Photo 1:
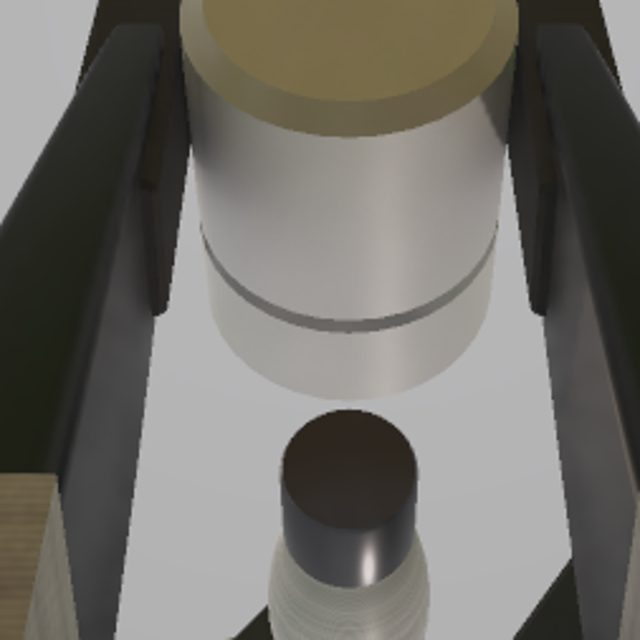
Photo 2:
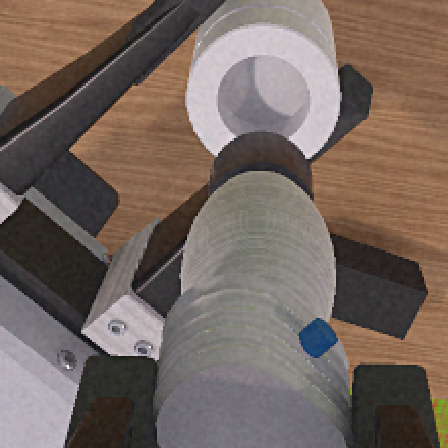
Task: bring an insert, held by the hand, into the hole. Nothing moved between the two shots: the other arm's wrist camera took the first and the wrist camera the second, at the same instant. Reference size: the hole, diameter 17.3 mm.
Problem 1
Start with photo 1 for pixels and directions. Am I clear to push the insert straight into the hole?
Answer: Yes. It's lined up and straight, so push it straight in.
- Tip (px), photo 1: [349, 467]
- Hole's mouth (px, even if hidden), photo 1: [349, 278]
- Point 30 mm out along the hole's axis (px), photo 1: [349, 437]
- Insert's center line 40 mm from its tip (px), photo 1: [349, 622]
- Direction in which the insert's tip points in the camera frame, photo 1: [0.00, -0.73, -0.69]
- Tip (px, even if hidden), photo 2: [261, 177]
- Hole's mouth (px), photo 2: [263, 100]
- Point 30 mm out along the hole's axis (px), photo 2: [261, 162]
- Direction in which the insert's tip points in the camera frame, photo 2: [0.01, -0.51, 0.86]
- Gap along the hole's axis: 36.5 mm
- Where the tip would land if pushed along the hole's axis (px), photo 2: [263, 100]
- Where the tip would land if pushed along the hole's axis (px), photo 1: [349, 278]
